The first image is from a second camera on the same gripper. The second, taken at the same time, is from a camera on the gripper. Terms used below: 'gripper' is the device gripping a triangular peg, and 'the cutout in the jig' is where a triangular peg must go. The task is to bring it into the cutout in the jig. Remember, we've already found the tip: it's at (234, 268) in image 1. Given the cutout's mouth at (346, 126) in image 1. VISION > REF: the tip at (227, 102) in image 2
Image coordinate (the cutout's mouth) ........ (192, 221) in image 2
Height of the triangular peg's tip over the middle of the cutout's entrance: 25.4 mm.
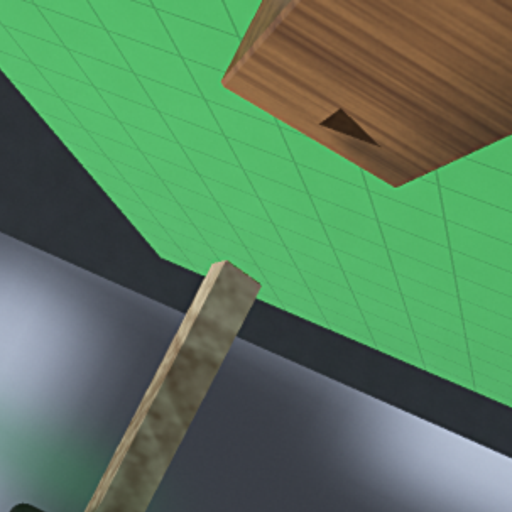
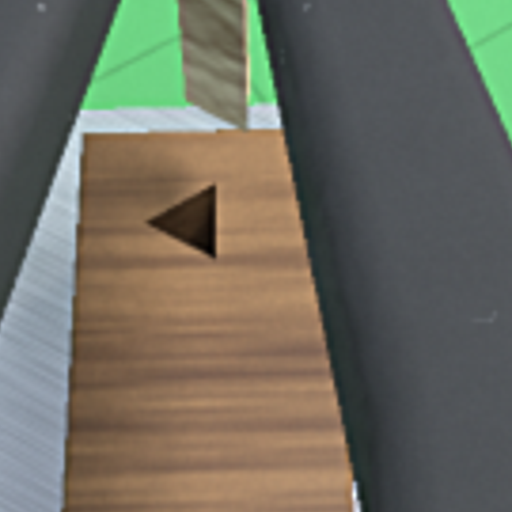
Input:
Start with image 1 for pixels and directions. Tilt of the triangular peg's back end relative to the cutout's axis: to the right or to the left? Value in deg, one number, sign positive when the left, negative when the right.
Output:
0
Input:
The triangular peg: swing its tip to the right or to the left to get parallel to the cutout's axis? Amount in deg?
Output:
0°
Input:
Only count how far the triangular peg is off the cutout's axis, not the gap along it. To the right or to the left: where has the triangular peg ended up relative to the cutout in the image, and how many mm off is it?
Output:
To the left, 5 mm
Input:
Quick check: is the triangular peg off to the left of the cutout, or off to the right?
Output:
It's off to the left.
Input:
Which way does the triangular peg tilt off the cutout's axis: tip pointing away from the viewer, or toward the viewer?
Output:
Toward
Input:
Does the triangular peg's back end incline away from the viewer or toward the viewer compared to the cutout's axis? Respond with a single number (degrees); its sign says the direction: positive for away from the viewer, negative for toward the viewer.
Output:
2
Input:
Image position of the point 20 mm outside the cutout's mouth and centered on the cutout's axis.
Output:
(283, 250)
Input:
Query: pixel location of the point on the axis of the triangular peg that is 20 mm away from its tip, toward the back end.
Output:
(170, 391)
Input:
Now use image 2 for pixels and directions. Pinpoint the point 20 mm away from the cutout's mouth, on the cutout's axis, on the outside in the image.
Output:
(185, 139)
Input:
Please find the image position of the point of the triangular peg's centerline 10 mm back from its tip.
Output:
(225, 52)
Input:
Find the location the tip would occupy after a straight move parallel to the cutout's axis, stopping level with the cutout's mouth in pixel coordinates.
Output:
(233, 208)
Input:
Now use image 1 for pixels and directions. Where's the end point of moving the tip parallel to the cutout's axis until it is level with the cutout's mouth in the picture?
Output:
(314, 111)
